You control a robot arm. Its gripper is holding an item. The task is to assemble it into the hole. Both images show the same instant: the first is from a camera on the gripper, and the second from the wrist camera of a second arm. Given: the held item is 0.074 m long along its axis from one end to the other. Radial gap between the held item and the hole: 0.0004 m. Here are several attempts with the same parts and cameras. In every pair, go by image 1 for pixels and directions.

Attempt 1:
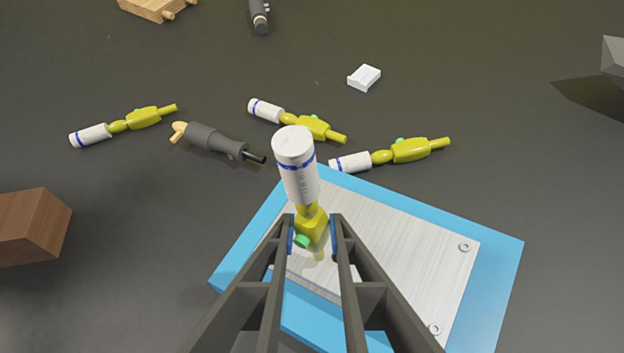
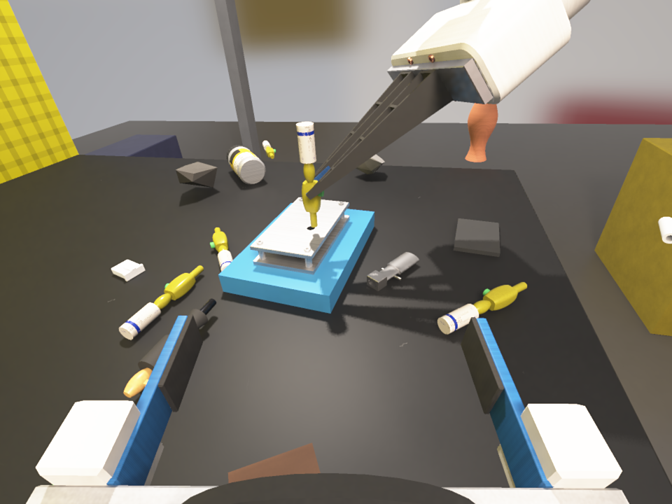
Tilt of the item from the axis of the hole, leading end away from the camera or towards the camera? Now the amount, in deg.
0°

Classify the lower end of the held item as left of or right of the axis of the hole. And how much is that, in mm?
Left, 8.3 mm

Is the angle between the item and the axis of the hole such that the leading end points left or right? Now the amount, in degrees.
0°

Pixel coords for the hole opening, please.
(338, 256)

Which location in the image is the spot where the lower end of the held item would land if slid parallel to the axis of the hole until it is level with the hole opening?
(320, 261)

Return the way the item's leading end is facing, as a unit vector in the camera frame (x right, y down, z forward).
[0.11, 0.58, 0.80]

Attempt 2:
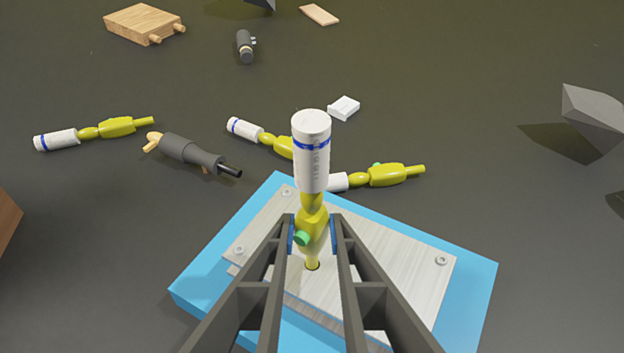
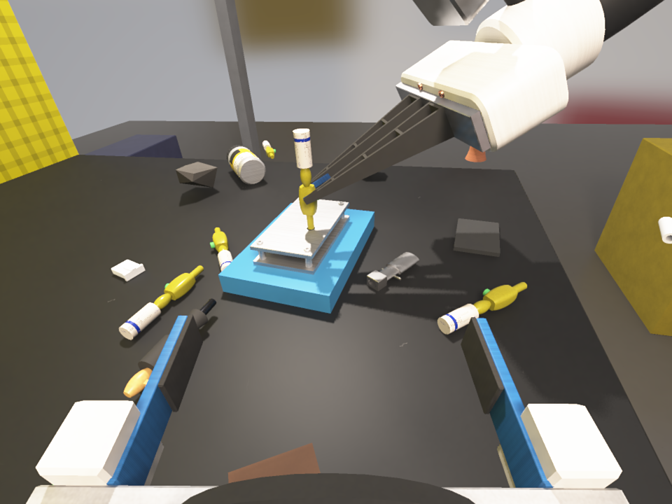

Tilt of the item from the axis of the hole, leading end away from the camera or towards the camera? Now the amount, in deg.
0°

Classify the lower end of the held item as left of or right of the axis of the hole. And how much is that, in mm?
Left, 0.2 mm

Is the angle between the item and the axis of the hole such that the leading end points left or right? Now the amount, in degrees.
0°

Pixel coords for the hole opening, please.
(312, 264)

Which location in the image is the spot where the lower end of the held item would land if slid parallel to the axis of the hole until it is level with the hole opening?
(312, 264)

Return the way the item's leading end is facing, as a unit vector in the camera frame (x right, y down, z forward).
[0.00, 0.70, 0.71]

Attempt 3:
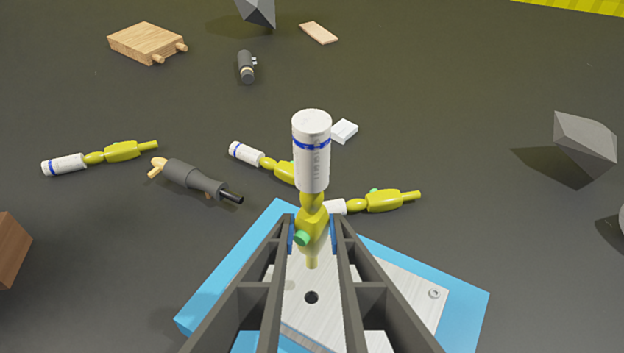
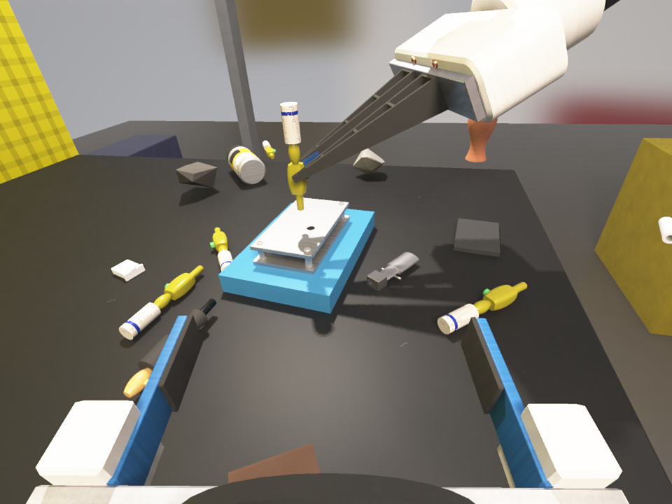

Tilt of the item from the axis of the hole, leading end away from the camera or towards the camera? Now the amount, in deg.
0°

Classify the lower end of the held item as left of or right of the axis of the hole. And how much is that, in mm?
Right, 0.2 mm

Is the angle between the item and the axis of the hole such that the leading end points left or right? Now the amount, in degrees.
0°

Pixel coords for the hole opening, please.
(311, 297)

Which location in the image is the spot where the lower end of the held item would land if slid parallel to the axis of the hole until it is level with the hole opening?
(311, 284)

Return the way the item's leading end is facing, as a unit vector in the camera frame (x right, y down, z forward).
[0.00, 0.70, 0.71]

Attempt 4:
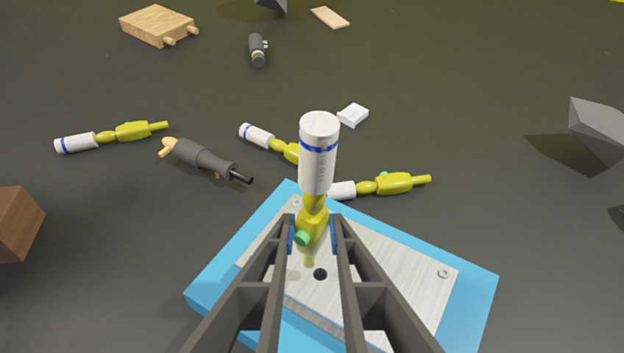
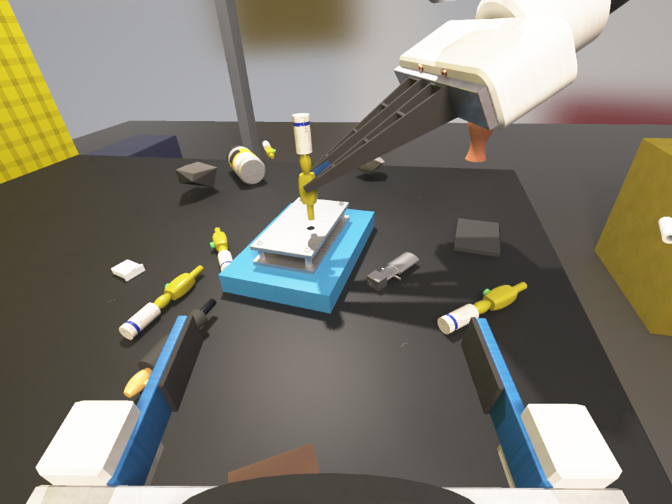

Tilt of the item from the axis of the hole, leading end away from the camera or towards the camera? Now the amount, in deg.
0°

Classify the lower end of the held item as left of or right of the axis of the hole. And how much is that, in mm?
Left, 5.0 mm

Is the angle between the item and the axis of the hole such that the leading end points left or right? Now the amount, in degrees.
Left, 3°

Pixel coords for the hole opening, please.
(320, 274)

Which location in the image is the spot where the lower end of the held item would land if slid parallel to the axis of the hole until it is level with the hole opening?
(308, 275)

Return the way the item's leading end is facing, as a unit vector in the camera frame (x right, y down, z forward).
[-0.05, 0.69, 0.73]

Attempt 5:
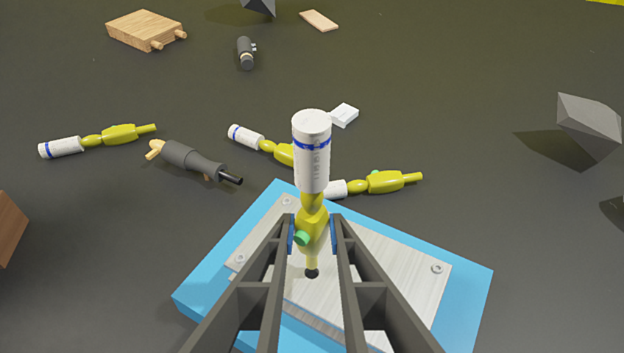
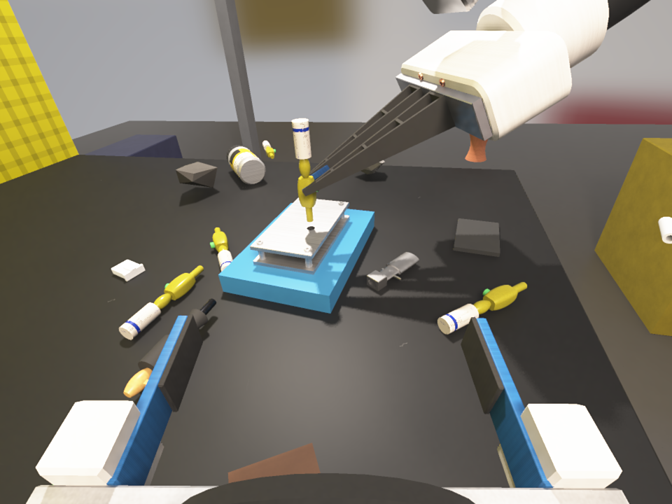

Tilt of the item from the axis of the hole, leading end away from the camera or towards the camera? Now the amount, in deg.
0°

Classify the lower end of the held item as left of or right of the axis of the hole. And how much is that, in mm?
0.0 mm

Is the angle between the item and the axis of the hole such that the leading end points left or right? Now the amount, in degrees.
0°

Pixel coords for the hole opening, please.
(311, 272)

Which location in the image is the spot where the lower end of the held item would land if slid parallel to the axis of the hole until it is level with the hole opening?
(311, 272)

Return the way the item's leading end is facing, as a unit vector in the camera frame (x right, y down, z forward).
[0.00, 0.70, 0.71]

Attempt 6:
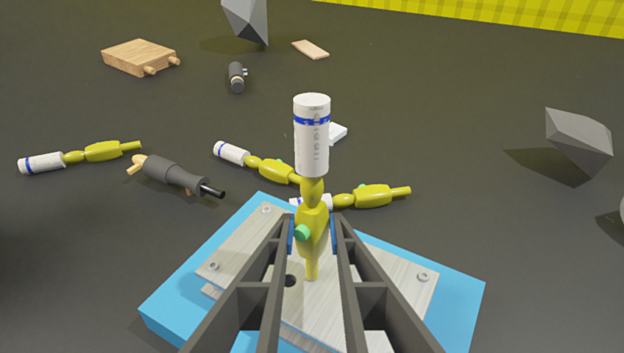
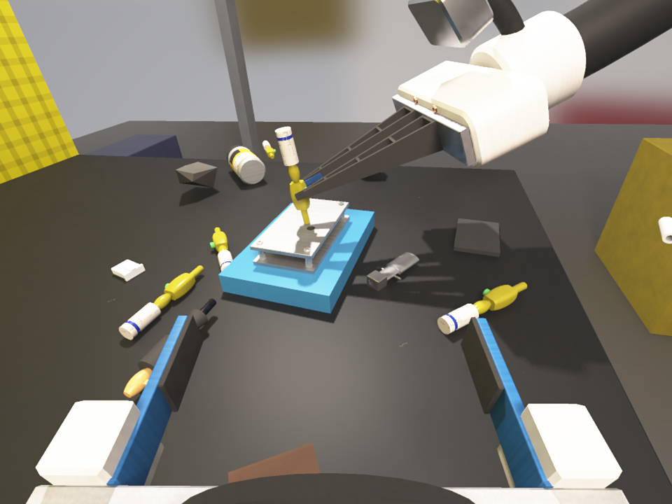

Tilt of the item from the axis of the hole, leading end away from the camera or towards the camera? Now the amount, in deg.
Towards, 7°

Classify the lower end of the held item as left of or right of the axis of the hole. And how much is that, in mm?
Right, 9.4 mm

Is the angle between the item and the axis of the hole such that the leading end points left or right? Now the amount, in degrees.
0°

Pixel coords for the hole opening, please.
(288, 280)

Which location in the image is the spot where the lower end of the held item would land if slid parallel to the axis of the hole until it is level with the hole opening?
(311, 276)

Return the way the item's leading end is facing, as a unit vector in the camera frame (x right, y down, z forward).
[0.00, 0.85, 0.53]
